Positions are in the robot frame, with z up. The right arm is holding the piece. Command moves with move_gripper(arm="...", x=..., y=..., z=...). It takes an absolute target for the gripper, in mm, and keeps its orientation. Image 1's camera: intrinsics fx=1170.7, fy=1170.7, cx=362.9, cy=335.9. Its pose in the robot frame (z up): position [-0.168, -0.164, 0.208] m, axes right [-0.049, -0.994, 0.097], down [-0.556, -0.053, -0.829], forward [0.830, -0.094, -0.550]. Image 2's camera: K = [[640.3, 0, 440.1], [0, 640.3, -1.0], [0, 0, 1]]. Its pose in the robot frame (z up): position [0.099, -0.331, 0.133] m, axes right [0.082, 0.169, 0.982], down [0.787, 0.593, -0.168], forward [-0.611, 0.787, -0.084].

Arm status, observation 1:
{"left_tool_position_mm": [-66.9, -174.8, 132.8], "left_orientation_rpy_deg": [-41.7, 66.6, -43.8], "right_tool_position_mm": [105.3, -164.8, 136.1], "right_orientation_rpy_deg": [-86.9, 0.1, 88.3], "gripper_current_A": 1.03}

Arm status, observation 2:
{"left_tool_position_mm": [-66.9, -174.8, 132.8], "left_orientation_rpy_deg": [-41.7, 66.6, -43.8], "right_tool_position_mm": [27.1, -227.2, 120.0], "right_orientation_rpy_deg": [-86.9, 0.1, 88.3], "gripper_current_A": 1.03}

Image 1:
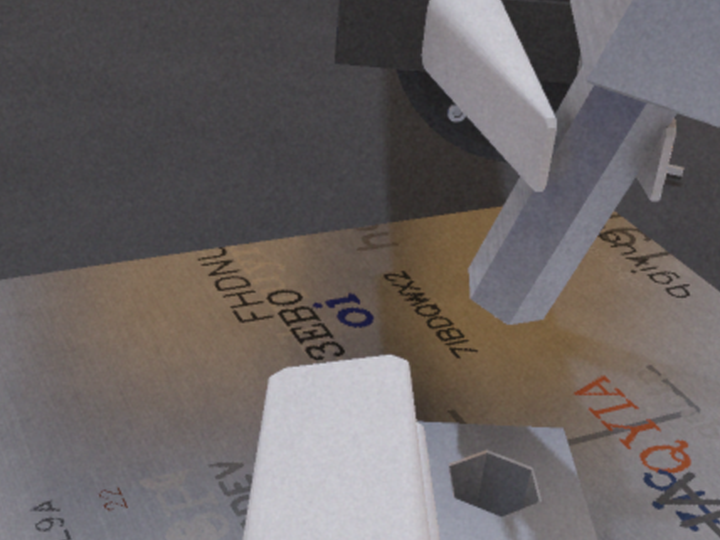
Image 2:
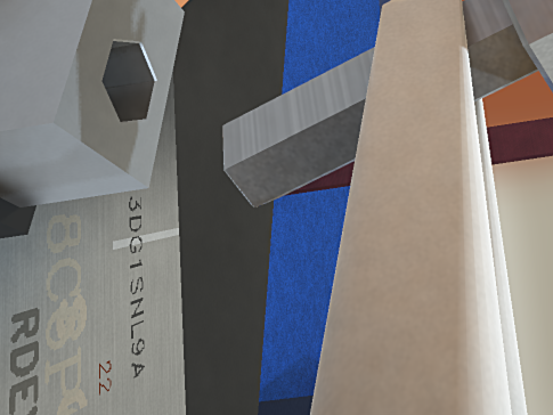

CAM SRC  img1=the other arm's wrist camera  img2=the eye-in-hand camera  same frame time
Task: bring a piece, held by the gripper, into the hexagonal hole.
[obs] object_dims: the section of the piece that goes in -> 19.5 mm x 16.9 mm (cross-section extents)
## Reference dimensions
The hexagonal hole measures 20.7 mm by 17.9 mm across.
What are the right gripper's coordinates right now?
[27.1, -227.2, 120.0]

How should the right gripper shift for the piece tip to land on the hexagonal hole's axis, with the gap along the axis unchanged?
move_gripper(arm="right", x=1.8, y=-226.2, z=120.0)
